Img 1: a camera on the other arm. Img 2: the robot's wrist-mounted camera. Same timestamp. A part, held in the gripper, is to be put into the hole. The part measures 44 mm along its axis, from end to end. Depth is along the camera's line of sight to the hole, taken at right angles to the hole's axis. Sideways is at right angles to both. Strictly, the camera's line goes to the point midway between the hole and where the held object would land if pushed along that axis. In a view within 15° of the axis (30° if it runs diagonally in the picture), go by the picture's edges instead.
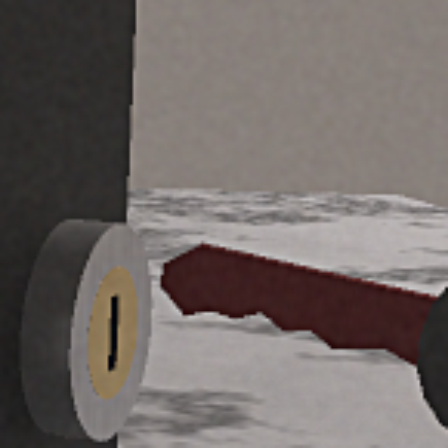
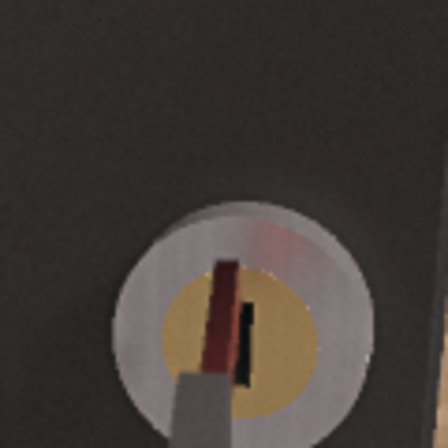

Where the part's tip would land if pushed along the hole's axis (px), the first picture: [114, 268]
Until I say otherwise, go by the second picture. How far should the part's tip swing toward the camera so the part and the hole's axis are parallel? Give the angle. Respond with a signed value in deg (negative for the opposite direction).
-5
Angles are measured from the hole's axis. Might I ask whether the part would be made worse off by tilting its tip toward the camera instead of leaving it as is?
Yes
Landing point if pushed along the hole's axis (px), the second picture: [238, 269]
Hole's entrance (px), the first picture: [113, 333]
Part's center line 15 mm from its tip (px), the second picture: [218, 375]
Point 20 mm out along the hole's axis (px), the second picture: [198, 430]
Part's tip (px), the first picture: [163, 273]
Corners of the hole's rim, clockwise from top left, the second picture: [228, 300], [253, 301], [250, 387], [225, 385]
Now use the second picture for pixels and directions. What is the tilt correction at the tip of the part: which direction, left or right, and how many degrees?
Right, 9°
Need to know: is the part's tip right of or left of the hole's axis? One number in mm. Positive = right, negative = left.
-2.9
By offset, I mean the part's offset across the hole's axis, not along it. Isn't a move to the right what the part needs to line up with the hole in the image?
Yes
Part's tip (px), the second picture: [228, 286]
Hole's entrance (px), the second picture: [239, 344]
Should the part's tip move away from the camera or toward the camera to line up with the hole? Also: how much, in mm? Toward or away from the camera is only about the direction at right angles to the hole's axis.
5.7 mm away
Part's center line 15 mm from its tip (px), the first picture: [313, 308]
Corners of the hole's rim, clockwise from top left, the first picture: [110, 296], [119, 294], [115, 368], [107, 372]
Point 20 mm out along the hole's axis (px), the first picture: [308, 354]
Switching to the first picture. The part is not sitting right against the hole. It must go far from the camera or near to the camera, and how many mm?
Far from the camera, by 1.3 mm.
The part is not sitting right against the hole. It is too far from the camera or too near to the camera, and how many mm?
Too near to the camera, by 1.3 mm.
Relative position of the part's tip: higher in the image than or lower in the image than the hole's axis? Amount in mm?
6.3 mm higher
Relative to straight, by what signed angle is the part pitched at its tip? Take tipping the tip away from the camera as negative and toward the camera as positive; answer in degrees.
+8°
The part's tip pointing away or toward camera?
toward
